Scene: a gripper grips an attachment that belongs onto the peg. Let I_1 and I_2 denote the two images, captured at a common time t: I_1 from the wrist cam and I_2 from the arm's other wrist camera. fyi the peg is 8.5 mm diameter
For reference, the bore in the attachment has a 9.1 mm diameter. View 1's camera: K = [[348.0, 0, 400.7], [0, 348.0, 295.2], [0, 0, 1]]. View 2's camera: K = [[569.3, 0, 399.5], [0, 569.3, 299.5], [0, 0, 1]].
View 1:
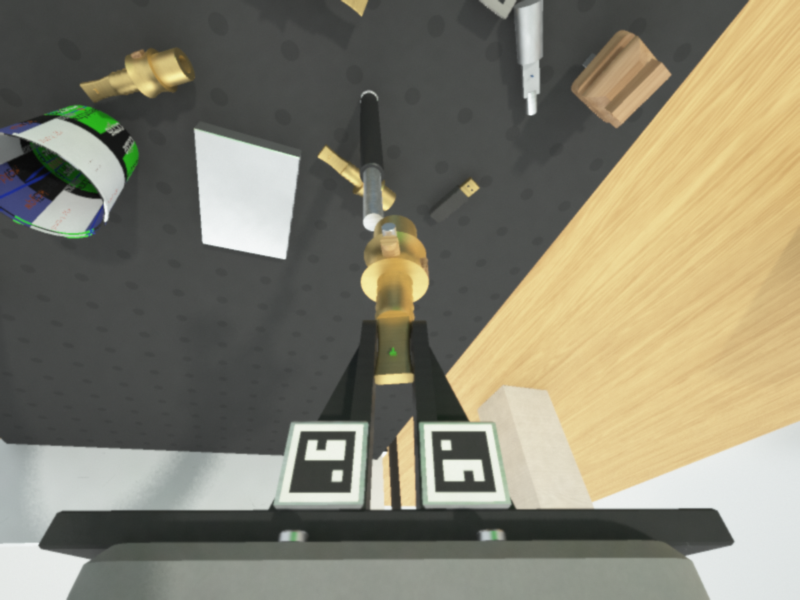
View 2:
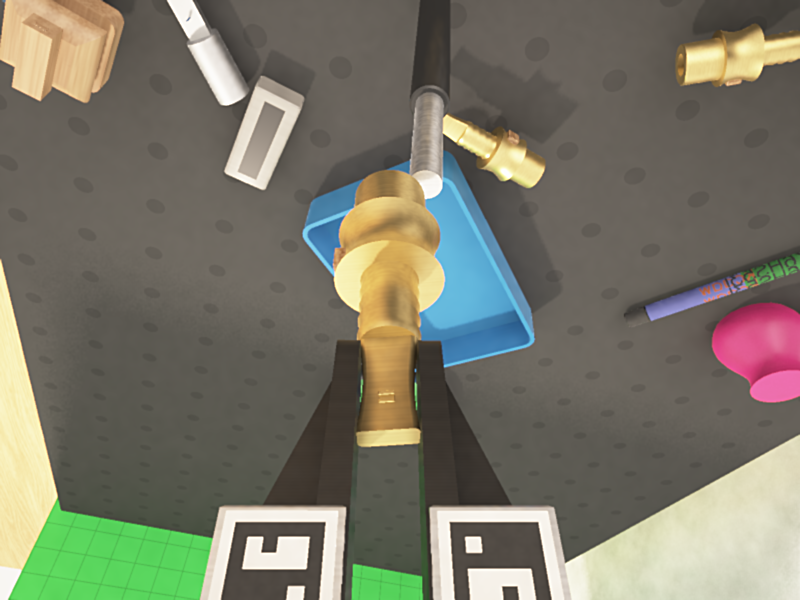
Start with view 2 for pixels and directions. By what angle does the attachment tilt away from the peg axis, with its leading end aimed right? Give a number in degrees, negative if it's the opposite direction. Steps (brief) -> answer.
Leading end at [390, 198]
50 mm back along its center line: [388, 364]
If it were straight, that would be at [370, 365]
The difference has a component of 18.7 px right
At about 5.44 px/mm, that's 18.7 / 5.44 = 3.4 mm
Its rear end leans asin(3.4 / 50) = 4° that way, so its leading end points left
Final answer: -4
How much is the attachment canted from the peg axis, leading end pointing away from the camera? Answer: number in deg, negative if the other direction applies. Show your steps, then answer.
If it were straight, the attachment would be seen about 37° from end-on
It's seen about 37° from end-on
Its rear end leans 37 - 37 = 0°
Final answer: 0
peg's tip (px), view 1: [373, 222]
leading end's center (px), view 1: [395, 232]
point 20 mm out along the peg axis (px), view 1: [374, 253]
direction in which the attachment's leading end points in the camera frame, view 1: [-0.01, -0.73, 0.68]
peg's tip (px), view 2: [425, 184]
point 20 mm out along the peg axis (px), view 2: [422, 236]
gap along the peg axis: 7.0 mm
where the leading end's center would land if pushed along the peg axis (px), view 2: [392, 181]
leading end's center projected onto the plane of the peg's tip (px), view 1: [394, 222]
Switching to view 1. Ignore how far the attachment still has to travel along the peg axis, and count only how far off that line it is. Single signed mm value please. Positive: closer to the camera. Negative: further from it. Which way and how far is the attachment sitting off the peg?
-0.7
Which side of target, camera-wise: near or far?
Far.
